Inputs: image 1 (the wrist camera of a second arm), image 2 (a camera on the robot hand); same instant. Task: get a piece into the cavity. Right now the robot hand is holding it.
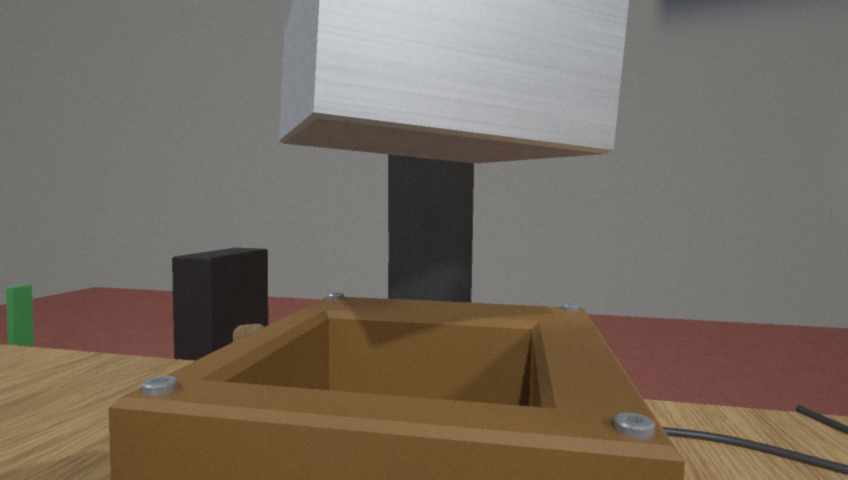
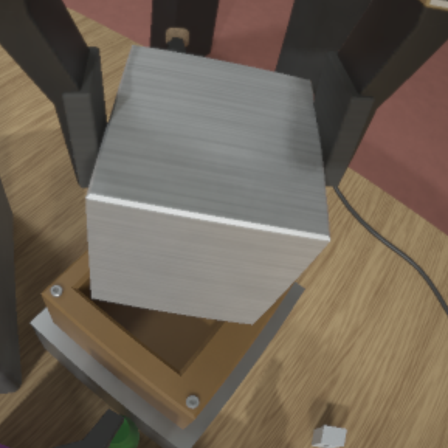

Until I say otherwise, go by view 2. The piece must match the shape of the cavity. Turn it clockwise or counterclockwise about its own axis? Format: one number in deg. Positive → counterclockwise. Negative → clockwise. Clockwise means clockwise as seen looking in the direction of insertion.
-31

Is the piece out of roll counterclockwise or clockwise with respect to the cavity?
counterclockwise

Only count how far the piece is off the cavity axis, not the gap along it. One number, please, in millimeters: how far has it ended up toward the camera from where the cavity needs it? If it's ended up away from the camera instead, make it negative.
+5 mm

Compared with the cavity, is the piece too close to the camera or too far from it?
Too close

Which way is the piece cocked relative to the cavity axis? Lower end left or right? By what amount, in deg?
left, 3°

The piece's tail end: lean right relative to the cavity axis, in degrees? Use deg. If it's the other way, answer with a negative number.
3

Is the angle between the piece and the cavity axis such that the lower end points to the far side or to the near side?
far side

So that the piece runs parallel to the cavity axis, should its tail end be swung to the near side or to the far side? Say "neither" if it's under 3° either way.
neither

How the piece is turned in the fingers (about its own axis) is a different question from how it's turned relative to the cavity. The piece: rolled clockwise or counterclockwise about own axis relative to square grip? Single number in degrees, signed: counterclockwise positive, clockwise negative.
-8
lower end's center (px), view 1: (422, 148)
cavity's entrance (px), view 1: (405, 344)
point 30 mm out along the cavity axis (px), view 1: (406, 217)
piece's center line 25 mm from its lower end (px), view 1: (430, 32)
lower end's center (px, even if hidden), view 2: (182, 242)
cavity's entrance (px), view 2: (168, 282)
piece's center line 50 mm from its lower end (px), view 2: (209, 159)
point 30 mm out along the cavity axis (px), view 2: (175, 251)
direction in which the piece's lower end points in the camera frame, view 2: [-0.10, 0.58, 0.81]
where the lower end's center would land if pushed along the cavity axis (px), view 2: (171, 291)
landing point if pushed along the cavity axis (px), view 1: (419, 348)

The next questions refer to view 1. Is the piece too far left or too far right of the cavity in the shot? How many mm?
Right, 3 mm
